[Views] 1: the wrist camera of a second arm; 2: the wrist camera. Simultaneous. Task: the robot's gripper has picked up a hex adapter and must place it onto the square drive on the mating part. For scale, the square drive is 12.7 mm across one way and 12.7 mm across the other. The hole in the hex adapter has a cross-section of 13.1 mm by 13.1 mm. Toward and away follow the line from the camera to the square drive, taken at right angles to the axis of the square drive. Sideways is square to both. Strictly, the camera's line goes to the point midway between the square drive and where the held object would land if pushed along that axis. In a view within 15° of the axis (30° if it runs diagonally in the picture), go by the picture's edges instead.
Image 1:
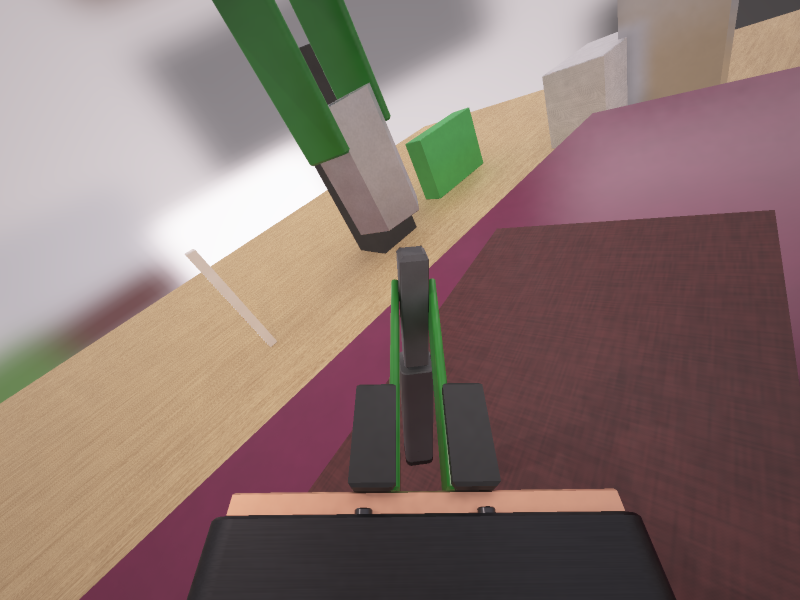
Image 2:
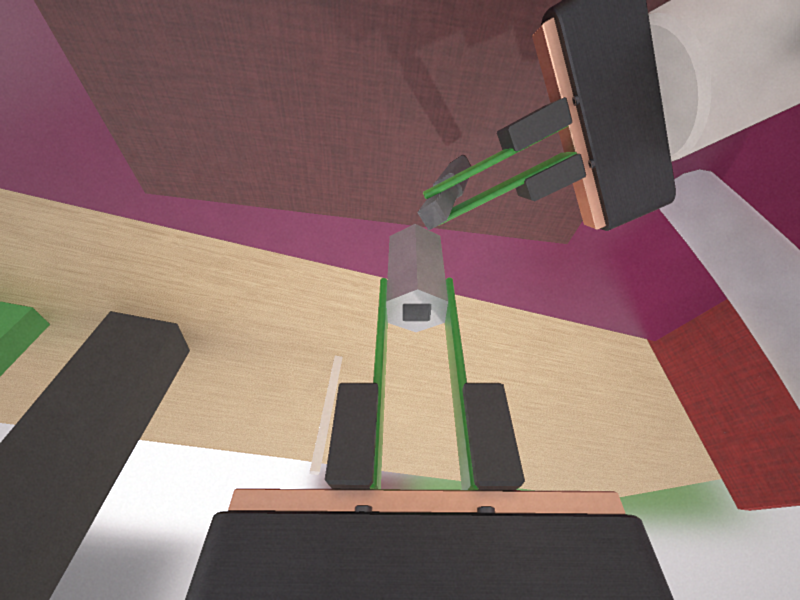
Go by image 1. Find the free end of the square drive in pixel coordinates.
x=411, y=250
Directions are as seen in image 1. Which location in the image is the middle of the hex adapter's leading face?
x=389, y=215
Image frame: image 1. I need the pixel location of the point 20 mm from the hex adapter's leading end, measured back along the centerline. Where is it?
x=368, y=172
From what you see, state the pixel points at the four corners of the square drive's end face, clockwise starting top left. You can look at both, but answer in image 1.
x=398, y=247, x=421, y=244, x=426, y=254, x=401, y=257
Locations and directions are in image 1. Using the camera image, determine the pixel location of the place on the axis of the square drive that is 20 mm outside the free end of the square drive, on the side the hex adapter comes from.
x=410, y=204
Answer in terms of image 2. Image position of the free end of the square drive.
x=431, y=217
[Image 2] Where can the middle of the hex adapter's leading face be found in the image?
x=414, y=247
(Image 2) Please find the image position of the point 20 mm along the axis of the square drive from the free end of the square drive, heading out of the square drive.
x=424, y=229
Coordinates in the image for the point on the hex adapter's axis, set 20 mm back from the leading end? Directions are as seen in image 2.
x=415, y=272
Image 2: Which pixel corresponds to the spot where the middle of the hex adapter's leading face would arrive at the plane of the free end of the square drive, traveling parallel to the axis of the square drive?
x=419, y=239
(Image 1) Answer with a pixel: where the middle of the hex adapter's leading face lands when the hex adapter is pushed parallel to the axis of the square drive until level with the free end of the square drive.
x=391, y=240
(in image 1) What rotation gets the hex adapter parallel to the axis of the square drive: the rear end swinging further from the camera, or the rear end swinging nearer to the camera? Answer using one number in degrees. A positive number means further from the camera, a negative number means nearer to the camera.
5
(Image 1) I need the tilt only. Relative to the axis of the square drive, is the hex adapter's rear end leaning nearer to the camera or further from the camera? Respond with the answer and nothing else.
nearer
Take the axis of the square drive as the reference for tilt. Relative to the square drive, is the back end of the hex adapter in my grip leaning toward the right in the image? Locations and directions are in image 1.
No
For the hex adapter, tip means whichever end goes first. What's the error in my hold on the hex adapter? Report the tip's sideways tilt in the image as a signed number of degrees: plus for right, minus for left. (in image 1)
21°
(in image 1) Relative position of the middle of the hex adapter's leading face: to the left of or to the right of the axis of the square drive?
left
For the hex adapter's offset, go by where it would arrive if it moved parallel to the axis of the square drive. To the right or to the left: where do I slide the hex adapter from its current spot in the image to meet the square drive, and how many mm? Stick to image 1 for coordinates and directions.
To the right, 8.8 mm
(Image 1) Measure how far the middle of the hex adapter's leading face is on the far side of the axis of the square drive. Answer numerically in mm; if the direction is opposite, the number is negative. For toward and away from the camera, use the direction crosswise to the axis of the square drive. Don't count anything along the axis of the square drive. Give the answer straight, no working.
12.6
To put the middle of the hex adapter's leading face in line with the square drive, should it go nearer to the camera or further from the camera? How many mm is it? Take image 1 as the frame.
nearer, 12.6 mm
